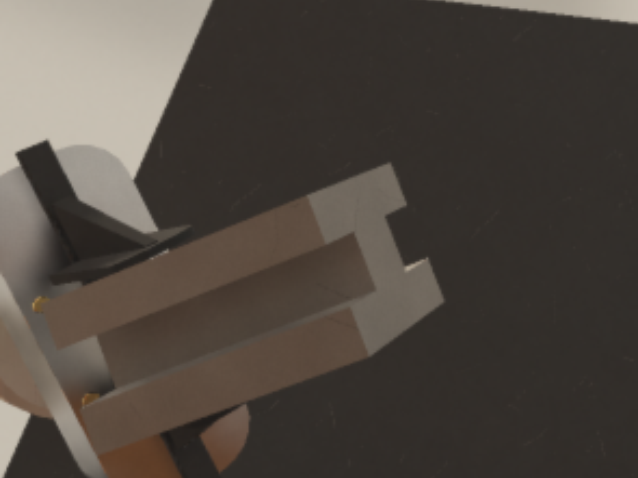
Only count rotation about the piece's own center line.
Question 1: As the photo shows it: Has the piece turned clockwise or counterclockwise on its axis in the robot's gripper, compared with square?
Clockwise
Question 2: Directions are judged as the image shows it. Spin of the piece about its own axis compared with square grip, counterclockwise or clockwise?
Clockwise
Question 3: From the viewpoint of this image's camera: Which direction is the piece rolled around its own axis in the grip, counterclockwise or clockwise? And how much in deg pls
Clockwise, 7°
